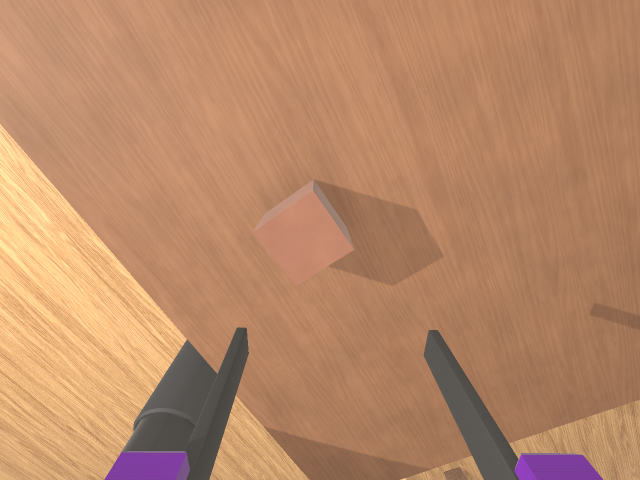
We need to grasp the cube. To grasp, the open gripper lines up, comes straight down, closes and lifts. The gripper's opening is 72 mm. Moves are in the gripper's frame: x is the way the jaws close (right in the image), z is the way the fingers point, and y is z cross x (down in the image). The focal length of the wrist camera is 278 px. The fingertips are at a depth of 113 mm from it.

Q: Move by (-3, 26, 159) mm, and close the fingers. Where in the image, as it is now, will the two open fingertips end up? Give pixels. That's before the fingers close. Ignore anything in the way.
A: (284, 249) and (358, 250)

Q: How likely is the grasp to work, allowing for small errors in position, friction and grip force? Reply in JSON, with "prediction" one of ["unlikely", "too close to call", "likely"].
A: {"prediction": "unlikely"}

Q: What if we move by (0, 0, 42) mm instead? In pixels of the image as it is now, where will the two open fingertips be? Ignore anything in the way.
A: (266, 287) and (397, 289)

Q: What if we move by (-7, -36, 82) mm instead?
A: (262, 205) and (375, 208)
